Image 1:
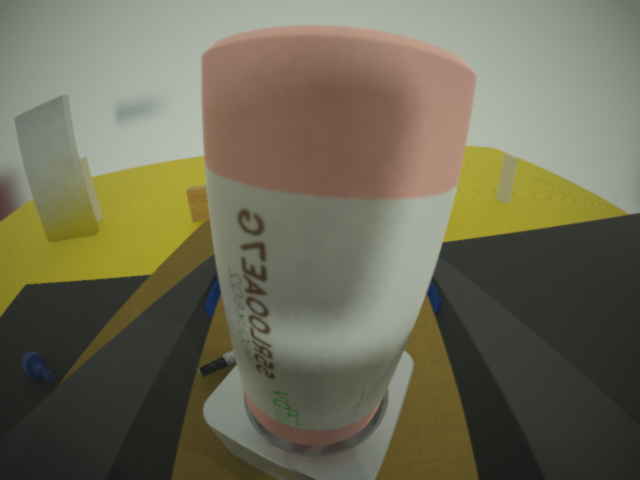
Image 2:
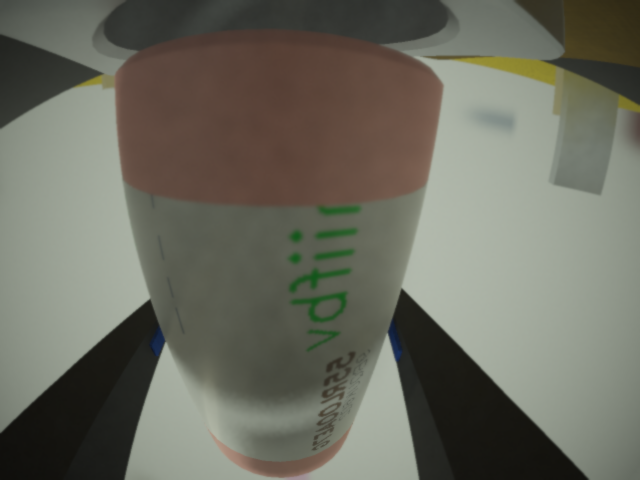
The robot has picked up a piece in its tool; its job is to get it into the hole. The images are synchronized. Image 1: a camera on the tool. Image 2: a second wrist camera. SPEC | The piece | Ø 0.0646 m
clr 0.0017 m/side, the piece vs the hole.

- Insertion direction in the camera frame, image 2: [0.00, -0.88, -0.48]
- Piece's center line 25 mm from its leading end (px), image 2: (275, 174)
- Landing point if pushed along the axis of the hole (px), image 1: (313, 391)
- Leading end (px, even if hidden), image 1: (313, 384)
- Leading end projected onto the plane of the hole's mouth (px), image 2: (280, 32)
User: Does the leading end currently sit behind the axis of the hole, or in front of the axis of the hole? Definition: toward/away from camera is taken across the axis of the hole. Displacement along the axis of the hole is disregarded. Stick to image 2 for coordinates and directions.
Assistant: In front
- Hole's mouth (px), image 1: (315, 389)
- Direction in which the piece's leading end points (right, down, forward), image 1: [-0.06, 0.87, 0.50]
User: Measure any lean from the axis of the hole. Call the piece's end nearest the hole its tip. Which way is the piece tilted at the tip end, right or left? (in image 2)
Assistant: Right
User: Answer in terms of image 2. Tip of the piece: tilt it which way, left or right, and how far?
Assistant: 4.4° to the left
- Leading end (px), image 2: (280, 61)
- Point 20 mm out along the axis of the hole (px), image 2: (277, 123)
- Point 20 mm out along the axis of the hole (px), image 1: (314, 367)
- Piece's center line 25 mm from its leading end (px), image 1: (316, 353)
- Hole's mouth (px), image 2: (275, 33)
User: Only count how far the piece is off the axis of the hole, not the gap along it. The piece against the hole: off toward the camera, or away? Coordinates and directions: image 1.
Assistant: toward the camera
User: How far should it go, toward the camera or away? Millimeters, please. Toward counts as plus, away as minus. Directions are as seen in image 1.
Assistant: -1 mm
